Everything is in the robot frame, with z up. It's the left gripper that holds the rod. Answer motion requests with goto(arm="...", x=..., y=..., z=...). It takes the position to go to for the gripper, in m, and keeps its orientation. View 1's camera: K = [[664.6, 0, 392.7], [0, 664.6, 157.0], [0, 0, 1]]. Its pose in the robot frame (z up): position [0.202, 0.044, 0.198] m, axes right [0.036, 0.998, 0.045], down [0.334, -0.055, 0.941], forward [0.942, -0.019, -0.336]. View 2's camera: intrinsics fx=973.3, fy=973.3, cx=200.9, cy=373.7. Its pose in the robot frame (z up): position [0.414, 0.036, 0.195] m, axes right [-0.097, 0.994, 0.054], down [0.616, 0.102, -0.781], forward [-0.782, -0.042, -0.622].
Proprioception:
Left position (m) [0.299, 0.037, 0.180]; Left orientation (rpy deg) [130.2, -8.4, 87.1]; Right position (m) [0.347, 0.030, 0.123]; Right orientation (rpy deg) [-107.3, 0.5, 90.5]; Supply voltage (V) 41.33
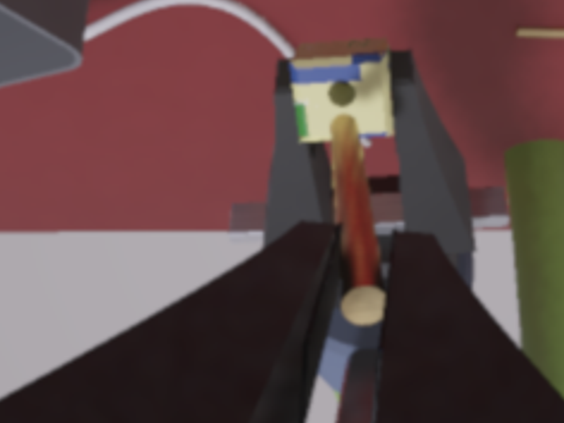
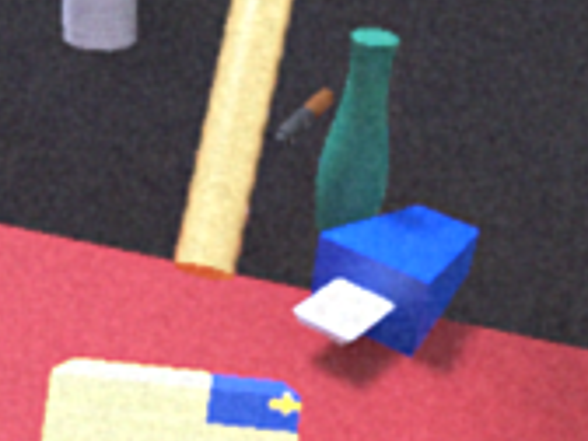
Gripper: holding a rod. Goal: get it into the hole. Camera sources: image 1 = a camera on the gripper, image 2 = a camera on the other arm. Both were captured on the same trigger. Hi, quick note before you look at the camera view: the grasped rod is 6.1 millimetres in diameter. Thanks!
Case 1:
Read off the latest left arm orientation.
[130.2, -8.4, 87.1]
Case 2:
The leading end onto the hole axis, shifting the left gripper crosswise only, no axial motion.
goto(arm="left", x=0.296, y=0.036, z=0.177)
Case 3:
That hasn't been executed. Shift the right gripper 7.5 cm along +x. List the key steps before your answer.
Now at [0.347, 0.030, 0.123]
Move by [0.075, 0.000, 0.000]
x: 0.347 + 0.075 = 0.422
y: 0.030 + 0.000 = 0.030
z: 0.123 + 0.000 = 0.123
Final answer: goto(arm="right", x=0.422, y=0.030, z=0.123)
